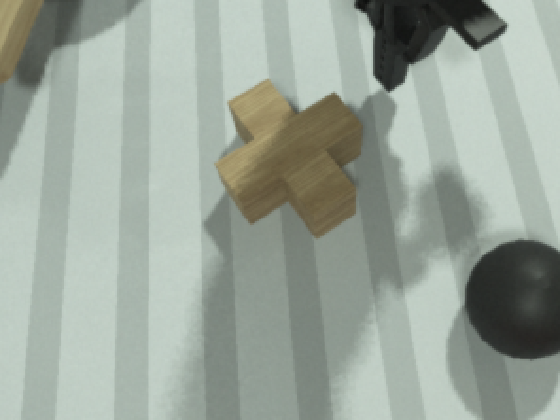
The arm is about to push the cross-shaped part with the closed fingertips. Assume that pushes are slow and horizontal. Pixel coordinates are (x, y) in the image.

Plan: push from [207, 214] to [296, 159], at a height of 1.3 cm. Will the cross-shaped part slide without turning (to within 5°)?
Yes
